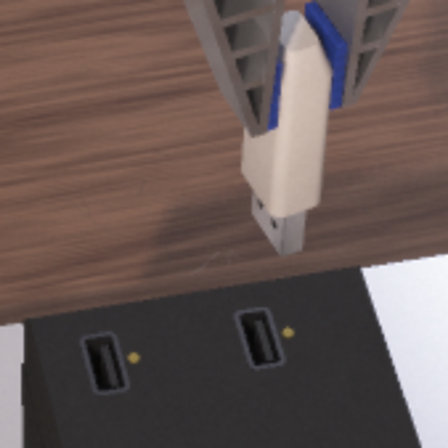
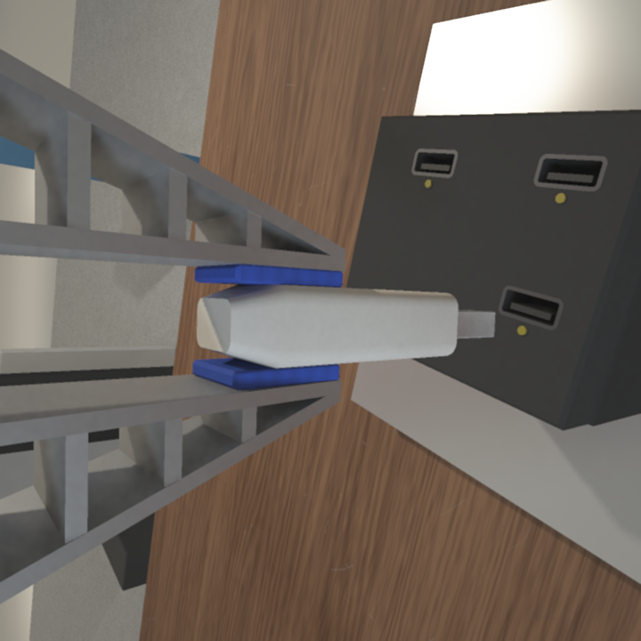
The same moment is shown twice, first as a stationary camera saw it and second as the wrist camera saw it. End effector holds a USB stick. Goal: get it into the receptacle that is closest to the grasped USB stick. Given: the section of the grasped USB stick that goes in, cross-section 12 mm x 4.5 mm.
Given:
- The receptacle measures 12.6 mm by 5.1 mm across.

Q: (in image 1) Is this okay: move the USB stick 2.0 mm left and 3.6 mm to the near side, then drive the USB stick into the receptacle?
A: No. Turn the USB stick 13° clockwise, as seen from its back end. Then make that move, and guide it straight in.

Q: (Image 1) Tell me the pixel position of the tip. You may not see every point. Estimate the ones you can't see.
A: (276, 231)

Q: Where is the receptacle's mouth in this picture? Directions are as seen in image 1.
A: (259, 338)

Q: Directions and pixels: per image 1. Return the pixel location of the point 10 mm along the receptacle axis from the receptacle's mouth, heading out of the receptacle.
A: (261, 302)

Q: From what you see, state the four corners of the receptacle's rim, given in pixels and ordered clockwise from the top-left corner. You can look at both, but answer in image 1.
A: (238, 314), (265, 310), (281, 361), (254, 366)

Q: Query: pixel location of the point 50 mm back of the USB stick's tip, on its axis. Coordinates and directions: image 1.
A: (293, 34)

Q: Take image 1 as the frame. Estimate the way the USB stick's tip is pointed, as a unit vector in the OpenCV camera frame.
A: [-0.07, 0.68, 0.73]

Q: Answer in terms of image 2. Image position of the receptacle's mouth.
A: (529, 307)

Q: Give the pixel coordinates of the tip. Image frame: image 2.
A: (466, 322)

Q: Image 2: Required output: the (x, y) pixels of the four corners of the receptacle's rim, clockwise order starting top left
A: (507, 288), (560, 303), (553, 326), (501, 310)

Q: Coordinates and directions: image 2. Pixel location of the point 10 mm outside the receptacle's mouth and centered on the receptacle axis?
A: (504, 305)

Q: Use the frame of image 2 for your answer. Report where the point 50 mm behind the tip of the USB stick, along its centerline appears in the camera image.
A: (218, 324)

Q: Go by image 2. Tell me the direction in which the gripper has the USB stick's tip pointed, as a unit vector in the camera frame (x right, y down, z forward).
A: [0.78, 0.00, 0.62]

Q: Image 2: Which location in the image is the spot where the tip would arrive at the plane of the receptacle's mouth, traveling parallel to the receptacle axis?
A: (537, 323)

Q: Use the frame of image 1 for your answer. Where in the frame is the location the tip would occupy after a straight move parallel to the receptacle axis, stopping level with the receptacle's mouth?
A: (271, 323)

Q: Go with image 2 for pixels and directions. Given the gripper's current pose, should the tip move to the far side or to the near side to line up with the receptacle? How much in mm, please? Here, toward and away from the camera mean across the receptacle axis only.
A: far side, 2.1 mm

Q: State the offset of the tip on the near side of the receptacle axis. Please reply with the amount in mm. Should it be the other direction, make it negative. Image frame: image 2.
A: +2.1
